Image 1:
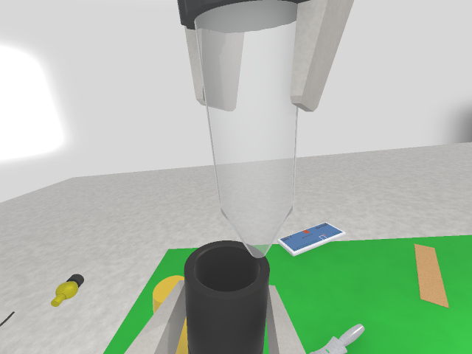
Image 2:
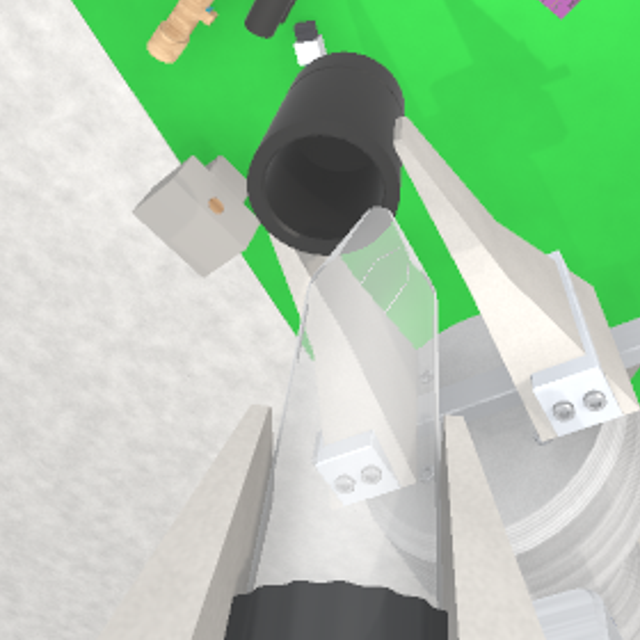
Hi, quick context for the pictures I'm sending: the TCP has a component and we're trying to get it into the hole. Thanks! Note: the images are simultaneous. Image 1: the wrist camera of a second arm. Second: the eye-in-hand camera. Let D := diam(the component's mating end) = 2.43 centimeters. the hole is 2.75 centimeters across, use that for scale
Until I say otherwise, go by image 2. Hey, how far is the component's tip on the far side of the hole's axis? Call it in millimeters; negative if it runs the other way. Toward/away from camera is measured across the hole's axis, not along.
-2.7
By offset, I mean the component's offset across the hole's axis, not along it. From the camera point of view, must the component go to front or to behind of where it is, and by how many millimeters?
To behind, 2.7 mm
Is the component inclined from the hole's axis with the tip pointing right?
no
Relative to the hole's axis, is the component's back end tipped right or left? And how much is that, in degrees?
right, 2 deg
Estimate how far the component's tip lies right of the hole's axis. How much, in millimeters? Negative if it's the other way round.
13.3
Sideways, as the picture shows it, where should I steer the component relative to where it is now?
Further left
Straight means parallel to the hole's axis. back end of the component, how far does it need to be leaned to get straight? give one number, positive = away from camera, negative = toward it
-11°
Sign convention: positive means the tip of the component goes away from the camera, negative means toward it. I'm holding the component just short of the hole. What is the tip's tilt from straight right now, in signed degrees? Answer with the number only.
-11
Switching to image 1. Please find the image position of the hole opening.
(227, 264)
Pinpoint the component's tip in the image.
(258, 251)
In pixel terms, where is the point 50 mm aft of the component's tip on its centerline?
(251, 115)
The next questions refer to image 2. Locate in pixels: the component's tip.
(379, 217)
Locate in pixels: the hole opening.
(323, 190)
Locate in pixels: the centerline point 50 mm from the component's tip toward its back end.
(357, 453)
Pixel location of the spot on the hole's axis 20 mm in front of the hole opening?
(309, 240)
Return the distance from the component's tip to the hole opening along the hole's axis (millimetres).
11.1 mm
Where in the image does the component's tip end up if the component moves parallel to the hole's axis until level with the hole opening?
(381, 191)
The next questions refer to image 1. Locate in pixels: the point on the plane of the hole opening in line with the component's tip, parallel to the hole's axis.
(256, 276)
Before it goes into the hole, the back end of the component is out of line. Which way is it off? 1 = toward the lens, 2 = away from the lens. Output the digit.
1
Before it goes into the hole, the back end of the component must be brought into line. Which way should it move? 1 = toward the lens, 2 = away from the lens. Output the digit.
2
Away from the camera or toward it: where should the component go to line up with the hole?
Away from it
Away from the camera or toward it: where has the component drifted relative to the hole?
Toward it
